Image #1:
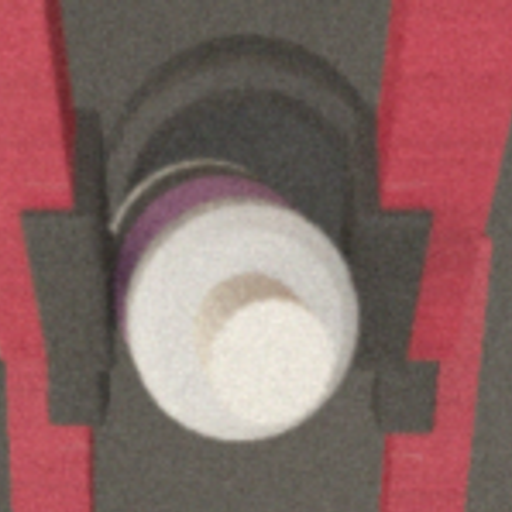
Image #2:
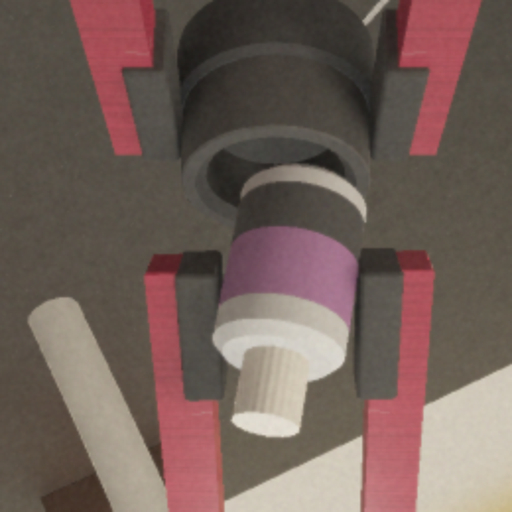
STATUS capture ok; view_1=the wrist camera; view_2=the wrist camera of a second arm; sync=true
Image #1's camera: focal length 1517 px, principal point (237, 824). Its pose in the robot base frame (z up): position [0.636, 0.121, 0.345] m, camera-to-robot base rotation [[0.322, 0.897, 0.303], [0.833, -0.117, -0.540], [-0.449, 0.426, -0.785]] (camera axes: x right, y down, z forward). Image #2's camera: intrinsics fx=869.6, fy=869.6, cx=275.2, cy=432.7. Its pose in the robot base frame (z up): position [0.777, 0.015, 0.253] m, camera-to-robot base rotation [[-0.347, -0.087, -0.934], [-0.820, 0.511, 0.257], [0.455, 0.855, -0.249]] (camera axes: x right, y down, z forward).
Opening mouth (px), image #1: (247, 229)
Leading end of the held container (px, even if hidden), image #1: (201, 263)
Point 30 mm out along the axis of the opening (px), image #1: (251, 276)
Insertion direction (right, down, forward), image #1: [-0.01, -0.50, 0.87]
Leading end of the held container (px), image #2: (305, 196)
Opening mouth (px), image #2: (275, 186)
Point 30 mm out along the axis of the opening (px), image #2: (275, 332)
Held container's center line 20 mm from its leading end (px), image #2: (288, 292)
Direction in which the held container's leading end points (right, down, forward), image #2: [0.16, -0.94, 0.31]
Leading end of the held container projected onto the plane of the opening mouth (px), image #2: (304, 176)
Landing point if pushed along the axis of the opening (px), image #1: (201, 256)

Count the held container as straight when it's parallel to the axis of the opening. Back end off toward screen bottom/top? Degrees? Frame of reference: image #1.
Toward screen bottom, 2°

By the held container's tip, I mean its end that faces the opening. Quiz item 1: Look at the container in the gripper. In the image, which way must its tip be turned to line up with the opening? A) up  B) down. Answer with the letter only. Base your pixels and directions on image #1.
B

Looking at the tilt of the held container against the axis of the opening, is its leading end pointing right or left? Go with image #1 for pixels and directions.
Left

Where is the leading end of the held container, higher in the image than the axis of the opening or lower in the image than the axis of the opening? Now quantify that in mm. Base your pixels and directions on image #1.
3.1 mm lower

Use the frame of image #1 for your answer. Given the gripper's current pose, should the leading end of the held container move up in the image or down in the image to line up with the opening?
Up

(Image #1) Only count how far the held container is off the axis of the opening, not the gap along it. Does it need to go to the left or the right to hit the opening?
right

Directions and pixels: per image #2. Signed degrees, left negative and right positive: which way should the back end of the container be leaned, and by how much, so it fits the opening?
+9°

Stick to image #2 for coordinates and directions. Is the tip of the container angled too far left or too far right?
Too far right

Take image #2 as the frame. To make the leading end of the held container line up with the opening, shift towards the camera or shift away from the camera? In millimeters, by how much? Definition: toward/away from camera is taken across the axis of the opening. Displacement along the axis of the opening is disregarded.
3.2 mm away

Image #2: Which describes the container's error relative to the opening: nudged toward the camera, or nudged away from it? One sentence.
It's nudged toward the camera.

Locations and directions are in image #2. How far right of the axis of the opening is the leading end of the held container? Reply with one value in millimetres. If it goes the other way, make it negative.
+5.5

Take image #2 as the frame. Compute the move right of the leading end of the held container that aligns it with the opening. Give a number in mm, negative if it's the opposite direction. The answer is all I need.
-5.5
